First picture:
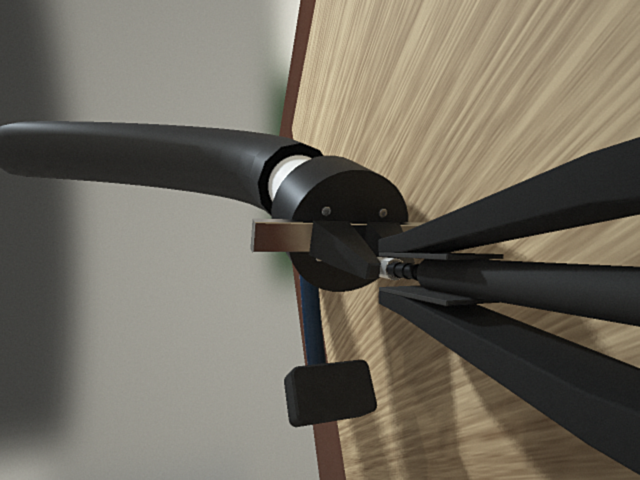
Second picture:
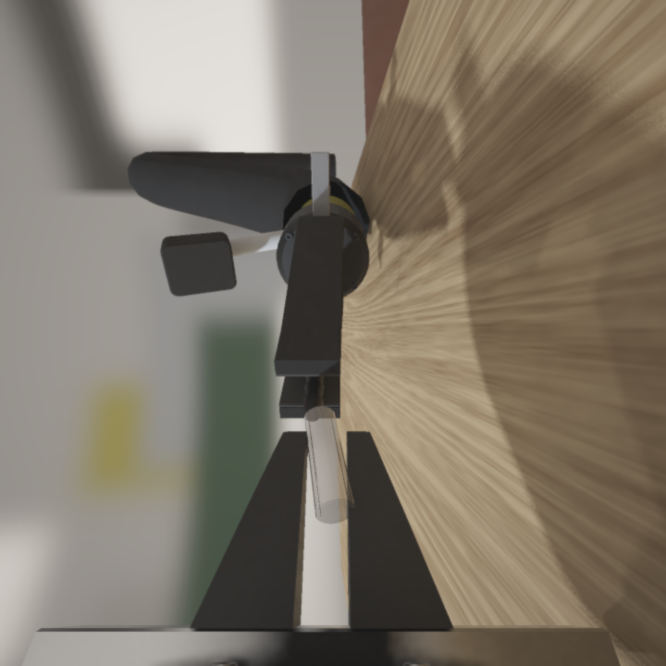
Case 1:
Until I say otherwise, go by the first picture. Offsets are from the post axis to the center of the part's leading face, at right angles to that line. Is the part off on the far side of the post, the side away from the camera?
Yes
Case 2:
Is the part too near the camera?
No
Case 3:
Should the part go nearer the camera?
Yes
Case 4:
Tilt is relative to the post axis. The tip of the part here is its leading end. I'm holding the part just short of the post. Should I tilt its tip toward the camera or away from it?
Away from the camera.
